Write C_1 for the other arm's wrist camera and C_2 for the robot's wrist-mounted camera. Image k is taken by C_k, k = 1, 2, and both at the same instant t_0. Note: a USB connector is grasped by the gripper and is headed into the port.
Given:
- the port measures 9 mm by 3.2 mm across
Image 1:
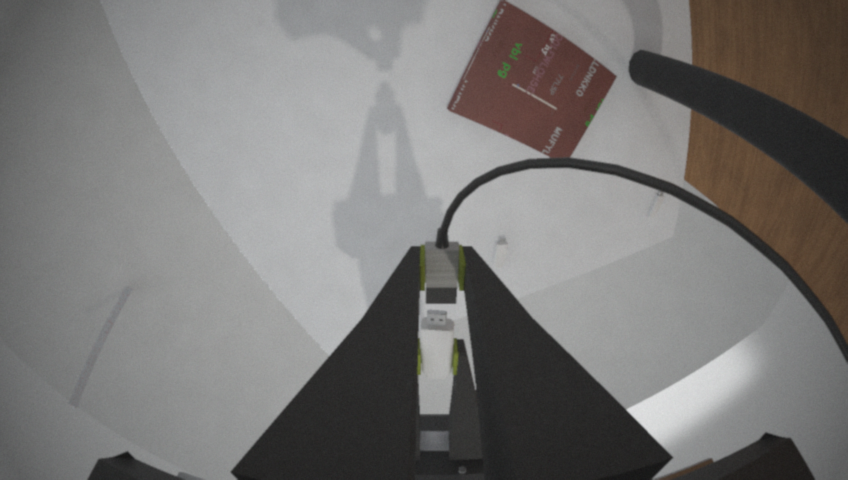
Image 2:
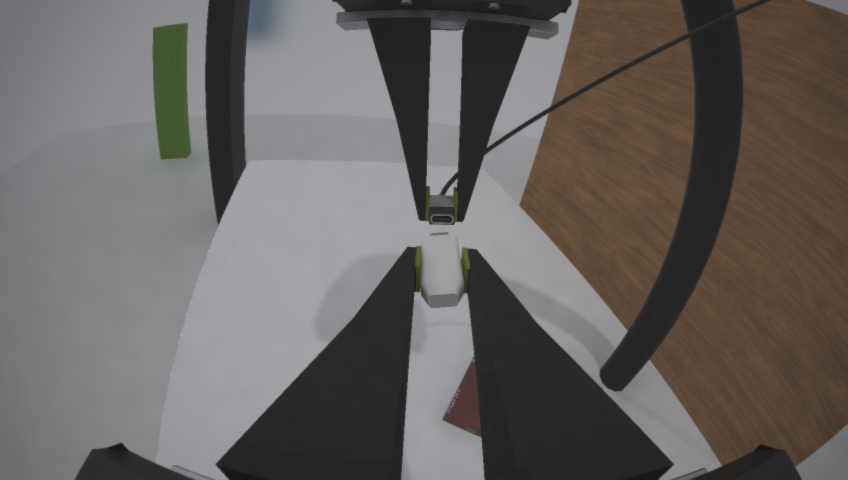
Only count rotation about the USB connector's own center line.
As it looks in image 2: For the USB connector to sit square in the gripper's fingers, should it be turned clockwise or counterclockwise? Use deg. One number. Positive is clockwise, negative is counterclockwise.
6.9
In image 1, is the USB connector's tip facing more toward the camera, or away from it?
Toward
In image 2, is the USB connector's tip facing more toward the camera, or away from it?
Away
